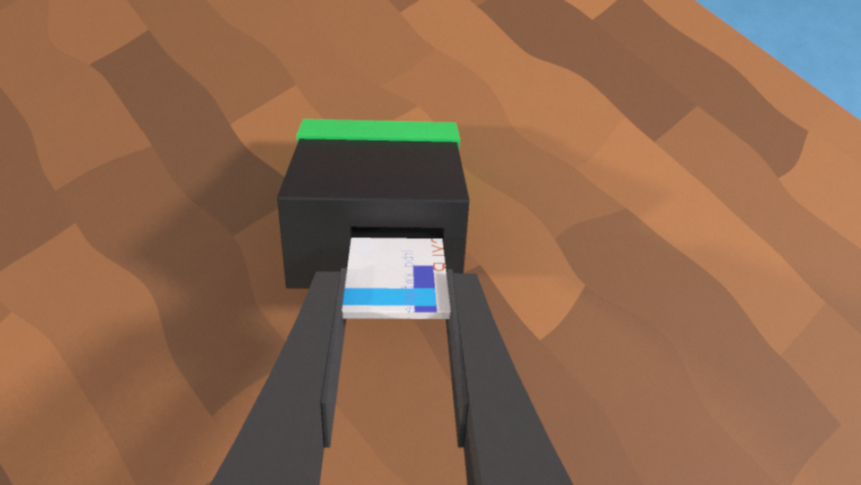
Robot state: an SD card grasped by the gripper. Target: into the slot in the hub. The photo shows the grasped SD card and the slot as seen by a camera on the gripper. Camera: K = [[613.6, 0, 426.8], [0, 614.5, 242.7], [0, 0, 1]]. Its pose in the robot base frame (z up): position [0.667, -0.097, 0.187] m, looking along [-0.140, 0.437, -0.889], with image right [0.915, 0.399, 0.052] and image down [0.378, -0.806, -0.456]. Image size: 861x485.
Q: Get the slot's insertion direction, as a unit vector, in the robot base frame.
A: [-0.35, 0.77, -0.53]

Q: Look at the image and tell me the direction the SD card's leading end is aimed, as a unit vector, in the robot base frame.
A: [-0.35, 0.77, -0.53]
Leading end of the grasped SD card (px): [396, 241]
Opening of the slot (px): [397, 232]
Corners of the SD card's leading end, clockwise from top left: [351, 237], [442, 238], [441, 245], [351, 244]
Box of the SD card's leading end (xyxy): [351, 237, 442, 245]
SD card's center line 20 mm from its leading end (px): [396, 284]
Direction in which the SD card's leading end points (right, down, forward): [-0.04, -0.51, 0.86]
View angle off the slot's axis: 30 degrees
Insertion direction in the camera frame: [-0.04, -0.51, 0.86]
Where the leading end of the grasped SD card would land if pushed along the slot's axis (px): [396, 233]
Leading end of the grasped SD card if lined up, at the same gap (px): [397, 241]
